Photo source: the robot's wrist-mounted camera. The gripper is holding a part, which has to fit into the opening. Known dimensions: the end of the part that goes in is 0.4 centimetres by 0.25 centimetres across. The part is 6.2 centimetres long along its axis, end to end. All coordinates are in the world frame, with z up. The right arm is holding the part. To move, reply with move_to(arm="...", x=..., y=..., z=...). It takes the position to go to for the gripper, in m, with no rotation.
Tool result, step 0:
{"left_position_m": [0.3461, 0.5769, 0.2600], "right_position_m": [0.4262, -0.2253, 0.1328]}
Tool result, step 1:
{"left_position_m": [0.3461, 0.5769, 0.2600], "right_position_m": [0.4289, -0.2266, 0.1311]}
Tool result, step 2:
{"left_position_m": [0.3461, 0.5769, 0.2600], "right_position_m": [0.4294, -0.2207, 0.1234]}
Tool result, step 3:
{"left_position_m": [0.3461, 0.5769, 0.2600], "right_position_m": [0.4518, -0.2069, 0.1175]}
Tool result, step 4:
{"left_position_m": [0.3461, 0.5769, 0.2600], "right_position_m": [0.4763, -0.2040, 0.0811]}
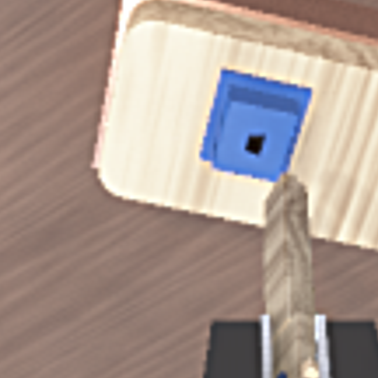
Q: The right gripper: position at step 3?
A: [0.4518, -0.2069, 0.1175]
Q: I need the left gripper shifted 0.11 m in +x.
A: move_to(arm="left", x=0.4561, y=0.5769, z=0.2600)
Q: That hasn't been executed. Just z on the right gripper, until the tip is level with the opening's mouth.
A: move_to(arm="right", x=0.4763, y=-0.2040, z=0.0756)
